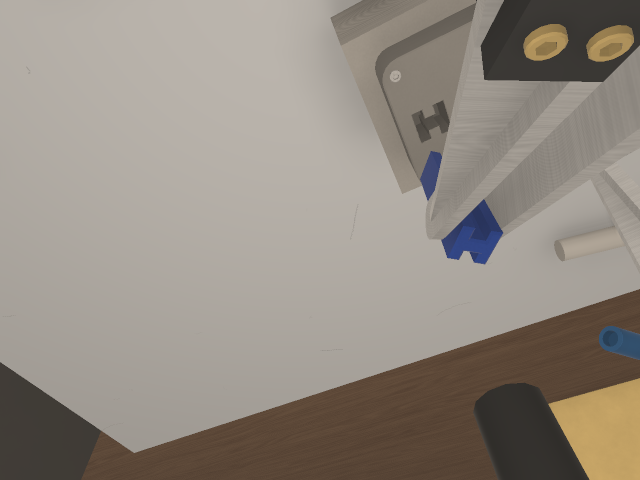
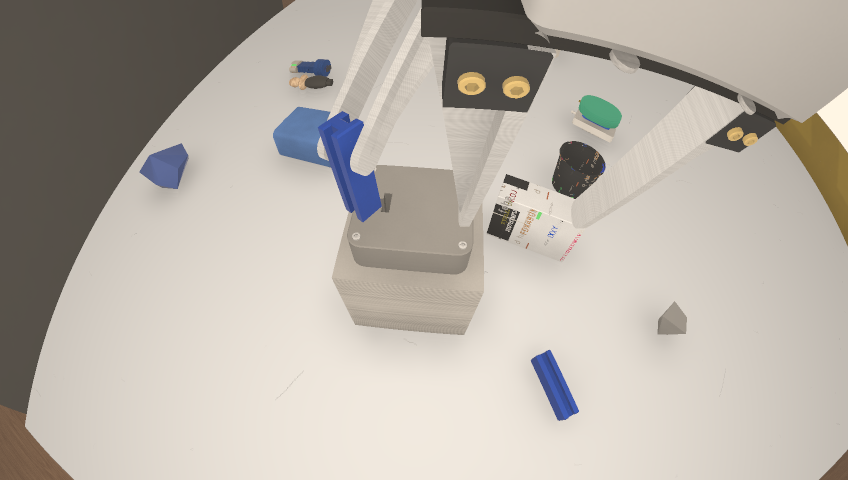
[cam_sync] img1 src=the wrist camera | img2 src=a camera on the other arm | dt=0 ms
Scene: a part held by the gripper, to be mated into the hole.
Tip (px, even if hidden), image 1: (439, 167)
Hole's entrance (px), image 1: (432, 122)
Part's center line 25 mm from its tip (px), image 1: (454, 199)
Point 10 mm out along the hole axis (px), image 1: (438, 131)
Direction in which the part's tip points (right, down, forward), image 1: [0.02, -0.61, 0.79]
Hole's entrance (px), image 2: (378, 201)
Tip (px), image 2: (364, 208)
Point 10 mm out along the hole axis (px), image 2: (377, 189)
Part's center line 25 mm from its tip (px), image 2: (353, 173)
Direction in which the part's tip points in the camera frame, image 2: [0.05, 0.56, 0.82]
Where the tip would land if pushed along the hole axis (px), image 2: (366, 222)
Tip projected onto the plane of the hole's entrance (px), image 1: (432, 156)
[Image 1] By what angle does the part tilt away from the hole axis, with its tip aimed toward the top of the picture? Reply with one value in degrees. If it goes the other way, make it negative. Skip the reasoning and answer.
2
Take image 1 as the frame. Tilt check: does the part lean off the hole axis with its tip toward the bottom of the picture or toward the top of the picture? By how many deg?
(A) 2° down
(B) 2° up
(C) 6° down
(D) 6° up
B
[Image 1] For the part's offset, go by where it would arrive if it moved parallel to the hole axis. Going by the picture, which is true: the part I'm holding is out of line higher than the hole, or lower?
lower
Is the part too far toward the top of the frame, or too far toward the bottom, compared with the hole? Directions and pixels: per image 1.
Too far toward the bottom
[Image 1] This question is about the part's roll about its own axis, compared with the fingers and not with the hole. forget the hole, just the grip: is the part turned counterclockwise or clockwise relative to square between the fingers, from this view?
clockwise
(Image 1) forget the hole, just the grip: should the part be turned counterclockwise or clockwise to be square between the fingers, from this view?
counterclockwise
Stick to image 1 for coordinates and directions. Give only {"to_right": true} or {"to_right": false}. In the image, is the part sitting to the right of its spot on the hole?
{"to_right": true}
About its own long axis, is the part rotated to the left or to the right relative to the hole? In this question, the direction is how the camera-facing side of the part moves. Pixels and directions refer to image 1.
Right
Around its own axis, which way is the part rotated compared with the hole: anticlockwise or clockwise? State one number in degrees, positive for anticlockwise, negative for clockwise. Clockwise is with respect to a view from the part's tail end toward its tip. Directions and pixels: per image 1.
-37
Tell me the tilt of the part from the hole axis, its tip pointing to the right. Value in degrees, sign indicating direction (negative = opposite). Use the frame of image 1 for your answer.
3
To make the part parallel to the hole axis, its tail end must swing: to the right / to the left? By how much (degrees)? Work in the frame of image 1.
Right, 3°
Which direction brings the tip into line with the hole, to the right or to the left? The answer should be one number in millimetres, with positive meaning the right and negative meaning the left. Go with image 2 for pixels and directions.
8
